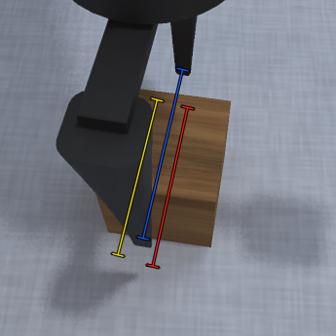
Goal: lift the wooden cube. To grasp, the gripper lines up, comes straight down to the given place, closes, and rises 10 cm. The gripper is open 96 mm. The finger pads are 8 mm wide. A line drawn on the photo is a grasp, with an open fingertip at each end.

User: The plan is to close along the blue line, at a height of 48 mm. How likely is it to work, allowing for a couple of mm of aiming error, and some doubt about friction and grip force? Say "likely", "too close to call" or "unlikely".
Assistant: likely
